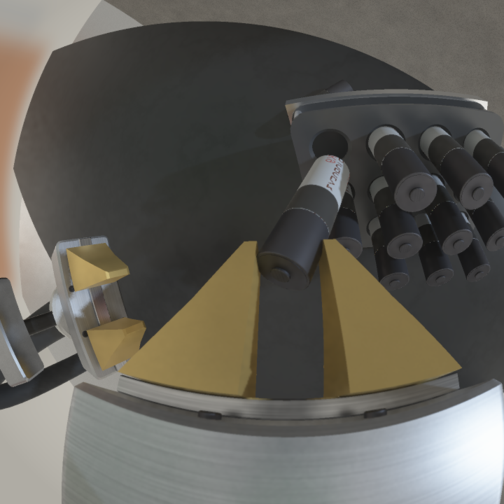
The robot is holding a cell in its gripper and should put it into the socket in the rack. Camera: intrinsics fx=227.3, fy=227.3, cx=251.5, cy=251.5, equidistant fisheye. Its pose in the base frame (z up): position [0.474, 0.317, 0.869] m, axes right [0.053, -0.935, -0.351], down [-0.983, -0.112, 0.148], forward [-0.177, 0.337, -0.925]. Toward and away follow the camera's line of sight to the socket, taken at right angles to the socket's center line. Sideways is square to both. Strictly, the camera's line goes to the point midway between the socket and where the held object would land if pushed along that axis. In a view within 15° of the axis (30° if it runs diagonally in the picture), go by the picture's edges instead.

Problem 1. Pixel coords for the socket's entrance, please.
(330, 148)
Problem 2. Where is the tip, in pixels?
(331, 172)
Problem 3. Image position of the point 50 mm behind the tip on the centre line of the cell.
(301, 233)
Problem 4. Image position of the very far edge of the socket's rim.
(333, 164)
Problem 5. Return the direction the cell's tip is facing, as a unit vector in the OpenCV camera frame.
[0.47, -0.72, 0.51]
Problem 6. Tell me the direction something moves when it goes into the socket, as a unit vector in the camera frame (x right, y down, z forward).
[0.19, -0.77, 0.61]
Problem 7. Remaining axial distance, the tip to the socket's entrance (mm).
17.0 mm
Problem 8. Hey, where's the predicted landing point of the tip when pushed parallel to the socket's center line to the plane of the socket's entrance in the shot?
(328, 158)
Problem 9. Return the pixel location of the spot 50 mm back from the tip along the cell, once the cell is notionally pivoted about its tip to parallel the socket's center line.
(339, 239)
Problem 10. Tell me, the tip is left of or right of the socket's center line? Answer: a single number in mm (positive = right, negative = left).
-2.3
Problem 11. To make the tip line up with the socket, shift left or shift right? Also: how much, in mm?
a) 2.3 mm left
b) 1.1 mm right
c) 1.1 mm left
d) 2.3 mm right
d
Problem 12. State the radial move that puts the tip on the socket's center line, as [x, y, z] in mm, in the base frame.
[4.8, -1.3, 4.1]
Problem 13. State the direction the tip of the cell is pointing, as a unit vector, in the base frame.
[0.65, -0.19, -0.74]
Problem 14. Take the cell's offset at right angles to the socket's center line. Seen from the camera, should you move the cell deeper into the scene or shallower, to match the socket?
Shallower
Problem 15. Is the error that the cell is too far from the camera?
Yes
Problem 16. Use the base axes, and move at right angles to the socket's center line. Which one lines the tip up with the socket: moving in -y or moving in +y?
-y
